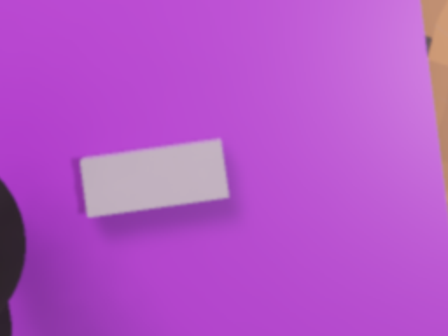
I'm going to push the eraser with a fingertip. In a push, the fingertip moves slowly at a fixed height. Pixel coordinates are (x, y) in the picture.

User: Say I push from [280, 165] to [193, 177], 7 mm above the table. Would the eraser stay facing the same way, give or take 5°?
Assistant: Yes
